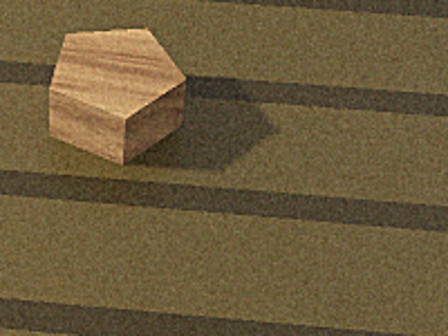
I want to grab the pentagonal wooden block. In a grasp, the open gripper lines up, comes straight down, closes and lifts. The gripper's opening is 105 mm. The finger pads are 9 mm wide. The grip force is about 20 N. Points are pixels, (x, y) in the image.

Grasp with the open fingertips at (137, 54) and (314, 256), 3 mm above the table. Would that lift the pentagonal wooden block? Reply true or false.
false
